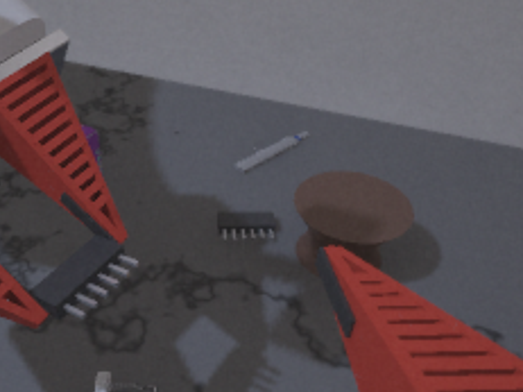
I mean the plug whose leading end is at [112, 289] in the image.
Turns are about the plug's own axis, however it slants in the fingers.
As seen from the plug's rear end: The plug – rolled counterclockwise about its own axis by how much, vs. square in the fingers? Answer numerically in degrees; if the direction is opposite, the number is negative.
4
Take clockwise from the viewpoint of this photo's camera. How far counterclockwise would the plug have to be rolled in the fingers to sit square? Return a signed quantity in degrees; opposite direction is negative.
4
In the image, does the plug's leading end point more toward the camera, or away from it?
toward
